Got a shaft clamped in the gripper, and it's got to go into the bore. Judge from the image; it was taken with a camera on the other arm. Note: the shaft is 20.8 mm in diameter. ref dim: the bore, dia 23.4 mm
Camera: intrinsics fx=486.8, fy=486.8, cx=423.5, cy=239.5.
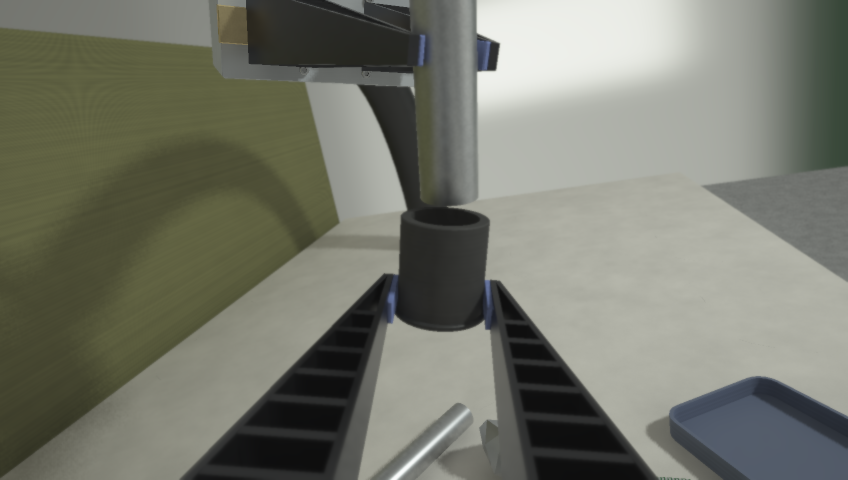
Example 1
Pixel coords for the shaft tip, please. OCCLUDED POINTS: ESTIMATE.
[449, 196]
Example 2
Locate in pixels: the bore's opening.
[445, 216]
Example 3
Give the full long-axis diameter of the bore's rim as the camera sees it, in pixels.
70 px
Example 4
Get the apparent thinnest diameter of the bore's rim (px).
17 px
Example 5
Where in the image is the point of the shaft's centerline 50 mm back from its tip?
[444, 47]
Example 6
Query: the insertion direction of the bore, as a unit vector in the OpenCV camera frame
[-0.05, 0.96, 0.29]
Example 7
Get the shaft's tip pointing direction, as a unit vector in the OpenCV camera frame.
[0.05, 0.92, 0.39]
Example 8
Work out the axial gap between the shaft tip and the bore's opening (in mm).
4.0 mm
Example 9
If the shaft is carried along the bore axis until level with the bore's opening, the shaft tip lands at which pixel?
[448, 207]
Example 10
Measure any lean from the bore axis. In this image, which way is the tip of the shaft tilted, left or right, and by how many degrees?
Right, 5.3 degrees
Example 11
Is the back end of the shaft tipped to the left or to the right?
left
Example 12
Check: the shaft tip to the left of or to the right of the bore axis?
right
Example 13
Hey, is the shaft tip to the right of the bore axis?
yes
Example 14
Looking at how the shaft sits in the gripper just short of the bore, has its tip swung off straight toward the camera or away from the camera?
Its tip has swung 6.4° away from the camera.
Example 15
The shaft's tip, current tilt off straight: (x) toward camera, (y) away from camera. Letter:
y
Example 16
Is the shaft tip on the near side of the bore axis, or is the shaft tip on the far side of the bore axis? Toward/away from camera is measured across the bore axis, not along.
far side
